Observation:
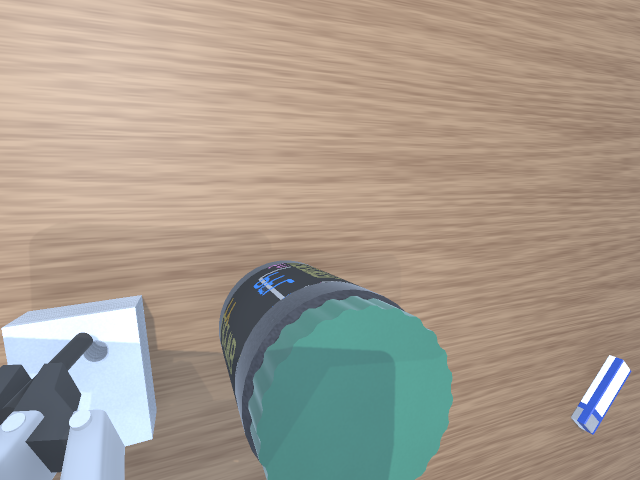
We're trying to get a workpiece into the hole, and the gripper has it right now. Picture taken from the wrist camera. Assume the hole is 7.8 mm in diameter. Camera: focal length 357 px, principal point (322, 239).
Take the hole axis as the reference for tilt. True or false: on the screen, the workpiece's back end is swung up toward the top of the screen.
False
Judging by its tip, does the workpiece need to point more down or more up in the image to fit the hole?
down
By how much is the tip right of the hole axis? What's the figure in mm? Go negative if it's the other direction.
-2
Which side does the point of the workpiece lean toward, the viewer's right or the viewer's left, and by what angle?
The viewer's right, 16°
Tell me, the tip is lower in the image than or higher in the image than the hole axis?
Higher
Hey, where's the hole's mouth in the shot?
(95, 352)
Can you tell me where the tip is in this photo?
(84, 339)
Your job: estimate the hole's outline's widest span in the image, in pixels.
25 px
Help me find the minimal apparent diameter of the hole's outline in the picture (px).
20 px
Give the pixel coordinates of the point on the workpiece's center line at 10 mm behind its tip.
(67, 357)
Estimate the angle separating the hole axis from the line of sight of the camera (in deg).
22 degrees
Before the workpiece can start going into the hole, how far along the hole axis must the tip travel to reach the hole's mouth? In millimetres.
4 mm
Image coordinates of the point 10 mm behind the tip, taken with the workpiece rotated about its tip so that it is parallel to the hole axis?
(76, 349)
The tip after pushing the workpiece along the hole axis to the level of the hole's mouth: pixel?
(86, 336)
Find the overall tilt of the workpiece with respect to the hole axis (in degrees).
21 degrees
